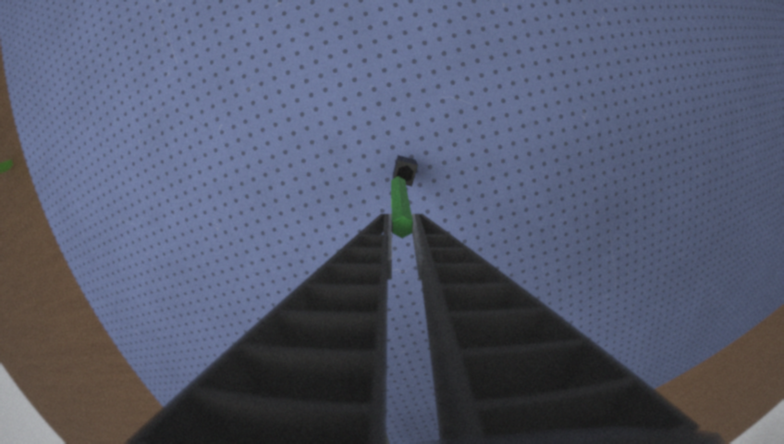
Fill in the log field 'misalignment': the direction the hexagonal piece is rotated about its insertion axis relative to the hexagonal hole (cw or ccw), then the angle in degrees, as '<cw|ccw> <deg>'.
ccw 14
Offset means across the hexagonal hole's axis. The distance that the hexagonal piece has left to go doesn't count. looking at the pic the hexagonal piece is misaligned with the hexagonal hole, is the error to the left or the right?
to the left
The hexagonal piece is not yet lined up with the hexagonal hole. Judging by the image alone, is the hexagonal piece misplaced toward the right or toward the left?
Toward the left
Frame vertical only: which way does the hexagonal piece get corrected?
Toward the top
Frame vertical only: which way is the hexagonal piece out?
Toward the bottom
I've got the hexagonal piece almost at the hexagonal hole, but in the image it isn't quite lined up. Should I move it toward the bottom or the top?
top
